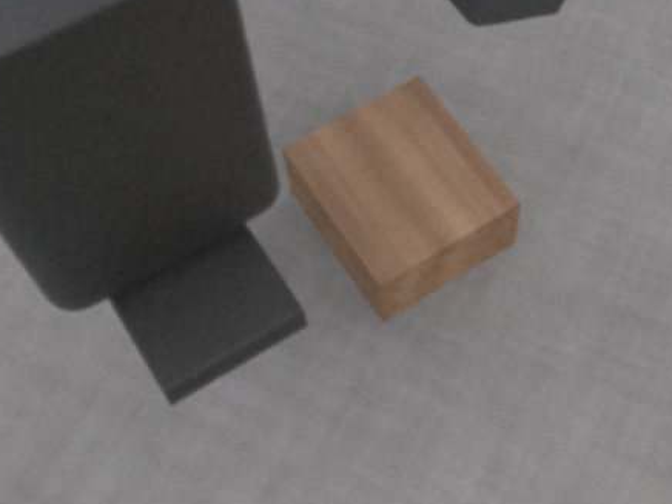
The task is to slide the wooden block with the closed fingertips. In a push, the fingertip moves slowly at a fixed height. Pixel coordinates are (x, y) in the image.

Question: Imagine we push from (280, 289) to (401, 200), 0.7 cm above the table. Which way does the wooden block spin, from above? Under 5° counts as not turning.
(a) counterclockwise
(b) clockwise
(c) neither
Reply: c

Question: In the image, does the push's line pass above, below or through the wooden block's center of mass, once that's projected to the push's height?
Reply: Through it
